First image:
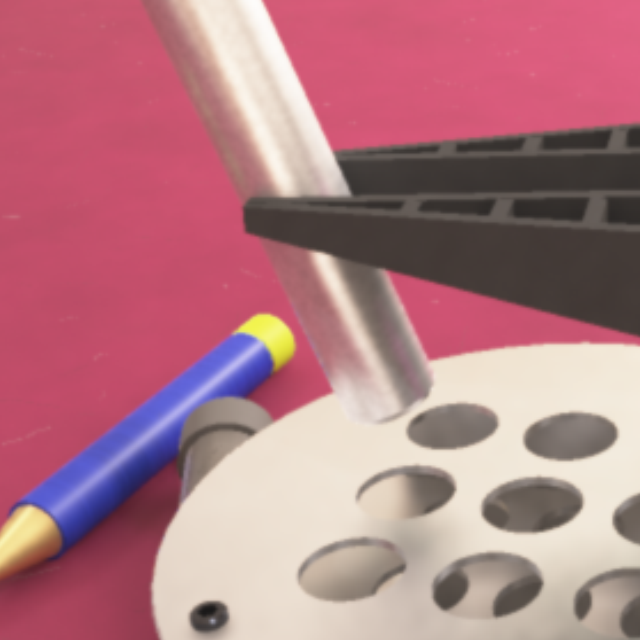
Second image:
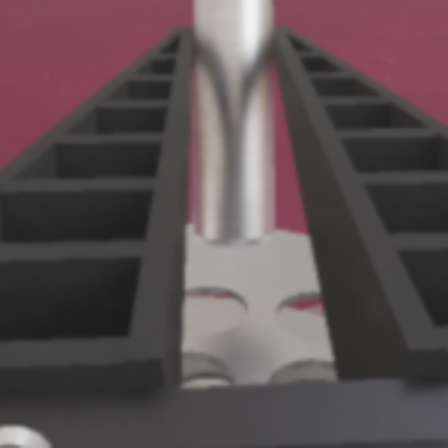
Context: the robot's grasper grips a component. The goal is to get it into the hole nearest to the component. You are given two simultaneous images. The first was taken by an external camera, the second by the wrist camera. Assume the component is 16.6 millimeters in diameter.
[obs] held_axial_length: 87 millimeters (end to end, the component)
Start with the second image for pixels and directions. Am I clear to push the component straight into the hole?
No. Swing the component's rear end 17° toward the viewer, pivoting on its tip. Shift the component 6 mm to the left and 2 mm toward the viewer. Then push it straight in.
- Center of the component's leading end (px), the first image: (394, 404)
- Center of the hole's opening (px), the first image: (406, 491)
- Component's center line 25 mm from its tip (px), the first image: (333, 276)
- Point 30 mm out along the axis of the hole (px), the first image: (383, 335)
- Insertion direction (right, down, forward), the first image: [0.08, 0.90, 0.43]
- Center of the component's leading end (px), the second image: (233, 240)
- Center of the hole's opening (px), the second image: (205, 308)
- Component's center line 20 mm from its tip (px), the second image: (233, 140)
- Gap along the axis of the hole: 14 mm
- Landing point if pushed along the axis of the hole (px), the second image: (233, 303)
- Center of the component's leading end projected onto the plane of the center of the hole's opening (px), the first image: (404, 473)
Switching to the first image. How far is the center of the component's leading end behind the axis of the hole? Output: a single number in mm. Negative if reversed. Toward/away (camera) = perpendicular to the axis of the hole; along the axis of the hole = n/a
6
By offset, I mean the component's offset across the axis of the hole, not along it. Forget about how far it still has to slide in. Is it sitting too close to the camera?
No
